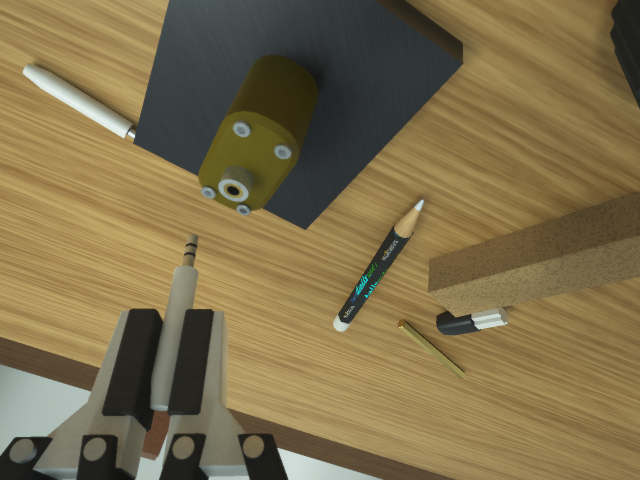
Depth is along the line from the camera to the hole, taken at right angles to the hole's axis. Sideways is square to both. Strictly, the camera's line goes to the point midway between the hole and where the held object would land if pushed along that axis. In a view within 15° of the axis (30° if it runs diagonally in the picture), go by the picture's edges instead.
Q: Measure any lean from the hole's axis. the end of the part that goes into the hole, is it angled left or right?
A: left
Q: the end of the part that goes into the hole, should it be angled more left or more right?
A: right
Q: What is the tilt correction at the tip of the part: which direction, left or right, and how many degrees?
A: Right, 11°
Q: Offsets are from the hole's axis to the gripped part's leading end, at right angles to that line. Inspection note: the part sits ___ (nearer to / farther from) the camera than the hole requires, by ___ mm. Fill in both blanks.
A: Farther from, 23.2 mm
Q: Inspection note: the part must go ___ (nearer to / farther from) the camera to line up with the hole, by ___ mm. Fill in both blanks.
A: Nearer to, 23.2 mm
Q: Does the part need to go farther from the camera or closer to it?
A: Closer to the camera, by 23.2 mm.
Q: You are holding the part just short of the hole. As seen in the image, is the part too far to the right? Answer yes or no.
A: No
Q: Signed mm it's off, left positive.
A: 5.2 mm
